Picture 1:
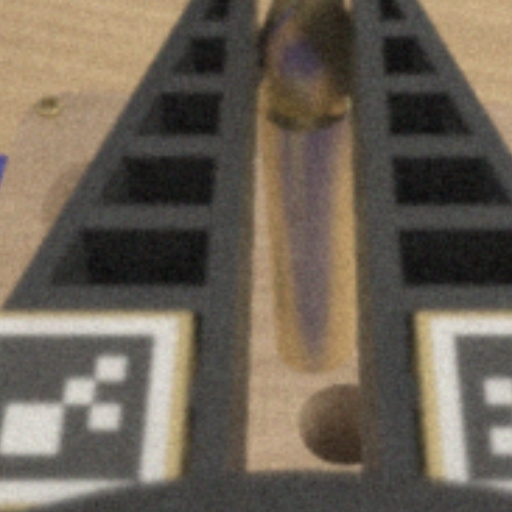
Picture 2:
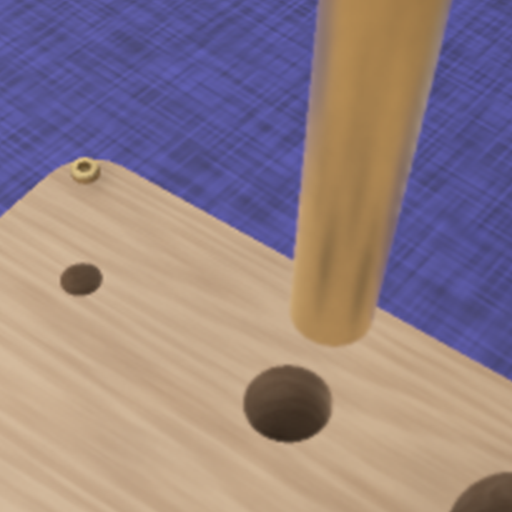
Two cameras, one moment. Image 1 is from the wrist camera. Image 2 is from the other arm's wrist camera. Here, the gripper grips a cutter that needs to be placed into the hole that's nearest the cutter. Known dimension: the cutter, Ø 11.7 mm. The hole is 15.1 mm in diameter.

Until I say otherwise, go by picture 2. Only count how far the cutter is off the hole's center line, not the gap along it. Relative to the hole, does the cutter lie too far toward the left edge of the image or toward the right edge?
It lies too far toward the right edge.
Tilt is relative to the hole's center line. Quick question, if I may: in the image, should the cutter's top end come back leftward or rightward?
It should come back 2.3° leftward.
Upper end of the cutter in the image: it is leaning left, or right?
right
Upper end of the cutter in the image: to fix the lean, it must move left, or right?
left
